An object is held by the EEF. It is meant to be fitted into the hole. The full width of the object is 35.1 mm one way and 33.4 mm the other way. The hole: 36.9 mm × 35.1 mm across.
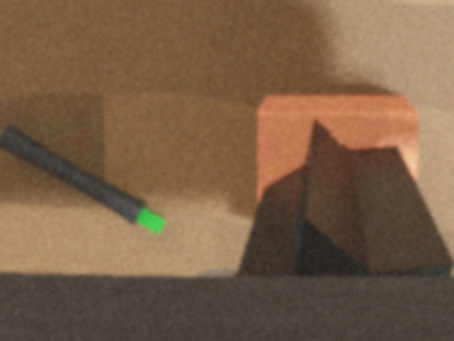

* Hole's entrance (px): (337, 188)
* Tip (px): (337, 190)
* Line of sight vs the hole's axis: 14°
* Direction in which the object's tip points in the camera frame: [0.00, -0.23, 0.97]
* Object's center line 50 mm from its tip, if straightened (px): (341, 255)
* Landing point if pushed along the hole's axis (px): (337, 180)
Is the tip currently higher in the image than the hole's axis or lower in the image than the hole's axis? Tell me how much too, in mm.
Higher, 1.9 mm
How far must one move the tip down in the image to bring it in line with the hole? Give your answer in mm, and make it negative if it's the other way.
1.9
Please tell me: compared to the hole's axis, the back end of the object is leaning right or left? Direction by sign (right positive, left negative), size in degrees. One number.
0
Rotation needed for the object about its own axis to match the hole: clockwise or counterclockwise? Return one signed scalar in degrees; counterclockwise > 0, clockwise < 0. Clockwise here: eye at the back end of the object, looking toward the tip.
0
